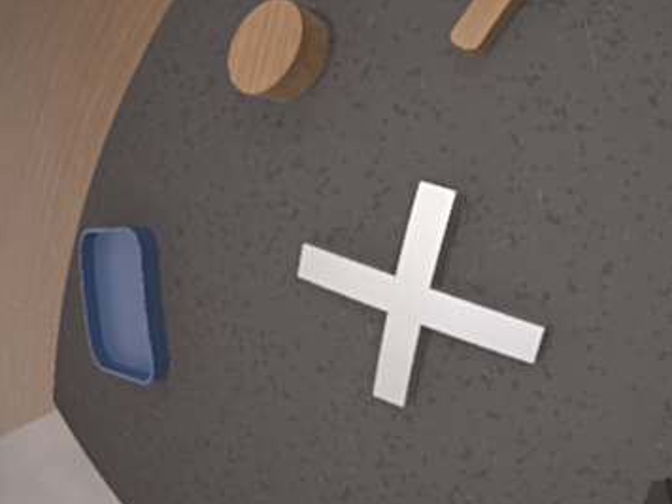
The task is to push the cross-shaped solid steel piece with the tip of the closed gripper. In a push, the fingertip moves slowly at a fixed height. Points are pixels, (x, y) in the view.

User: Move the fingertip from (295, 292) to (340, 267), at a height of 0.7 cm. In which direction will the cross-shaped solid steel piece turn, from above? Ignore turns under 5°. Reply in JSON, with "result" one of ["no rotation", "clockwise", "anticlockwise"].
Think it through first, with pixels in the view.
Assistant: In the view, it goes mostly right.
The center of mass is at (412, 298).
The push's line passes above the center of mass.
Pushing right, above the center of mass, turns it clockwise.
Answer: {"result": "clockwise"}
